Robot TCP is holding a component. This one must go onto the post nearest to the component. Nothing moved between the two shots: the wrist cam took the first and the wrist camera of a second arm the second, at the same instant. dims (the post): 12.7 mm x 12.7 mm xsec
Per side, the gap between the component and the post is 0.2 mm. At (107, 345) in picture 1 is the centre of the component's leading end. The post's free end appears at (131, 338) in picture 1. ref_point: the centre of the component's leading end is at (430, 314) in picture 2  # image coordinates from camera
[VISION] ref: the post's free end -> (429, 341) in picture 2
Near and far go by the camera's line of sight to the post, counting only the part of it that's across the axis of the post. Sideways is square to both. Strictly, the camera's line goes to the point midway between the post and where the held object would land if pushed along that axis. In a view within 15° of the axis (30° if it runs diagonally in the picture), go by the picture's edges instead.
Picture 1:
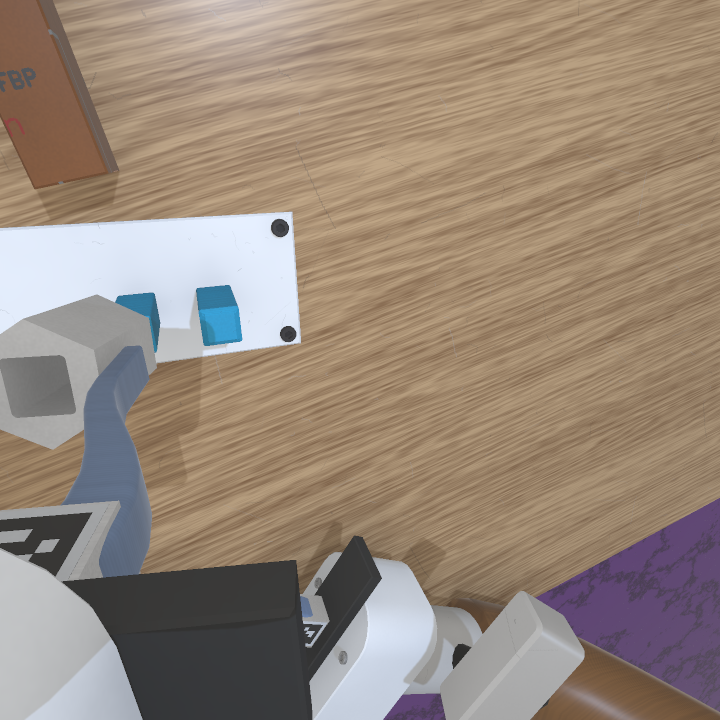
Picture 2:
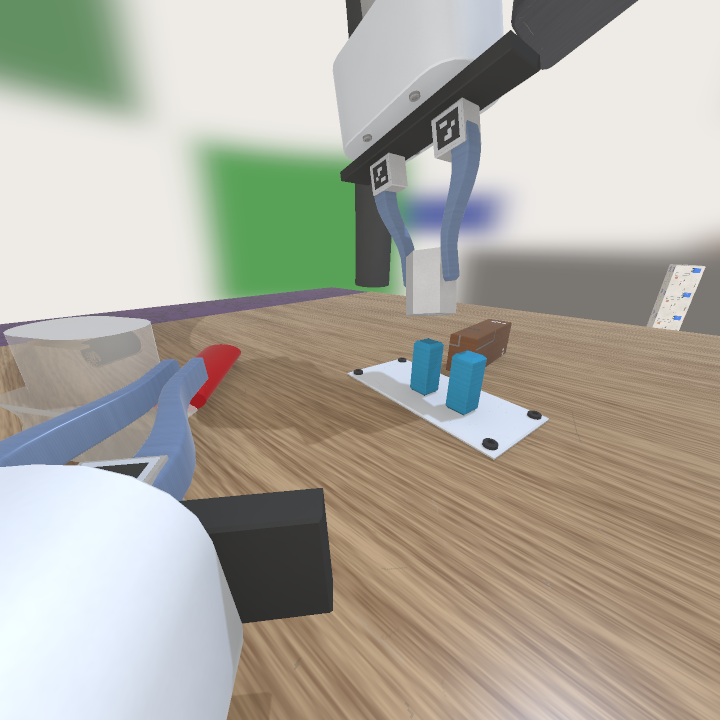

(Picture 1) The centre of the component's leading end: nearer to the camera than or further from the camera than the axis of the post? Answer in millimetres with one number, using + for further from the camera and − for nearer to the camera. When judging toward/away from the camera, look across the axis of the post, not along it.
-1.5

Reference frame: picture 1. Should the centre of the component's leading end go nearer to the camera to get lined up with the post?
No

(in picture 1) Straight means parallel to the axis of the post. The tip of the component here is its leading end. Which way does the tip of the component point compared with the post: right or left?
Right

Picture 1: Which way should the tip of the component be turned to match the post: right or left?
Left
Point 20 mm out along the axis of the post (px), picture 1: (125, 363)
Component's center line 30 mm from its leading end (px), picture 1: (49, 380)
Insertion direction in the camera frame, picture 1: [-0.32, -0.36, 0.87]
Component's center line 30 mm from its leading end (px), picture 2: (430, 262)
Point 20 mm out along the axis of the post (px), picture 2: (432, 307)
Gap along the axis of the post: 14.4 mm
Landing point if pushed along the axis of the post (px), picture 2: (427, 338)
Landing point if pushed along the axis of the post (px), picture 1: (113, 329)

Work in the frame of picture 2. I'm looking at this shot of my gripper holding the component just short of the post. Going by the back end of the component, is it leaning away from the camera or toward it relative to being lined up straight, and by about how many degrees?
Away from the camera, 14.6°

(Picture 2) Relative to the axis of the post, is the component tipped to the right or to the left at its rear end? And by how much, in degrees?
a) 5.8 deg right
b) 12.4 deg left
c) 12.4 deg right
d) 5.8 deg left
d

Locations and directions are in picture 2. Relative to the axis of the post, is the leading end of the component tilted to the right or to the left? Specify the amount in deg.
Right, 5.8 deg

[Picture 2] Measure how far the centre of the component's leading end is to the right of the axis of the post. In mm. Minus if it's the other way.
-1.0
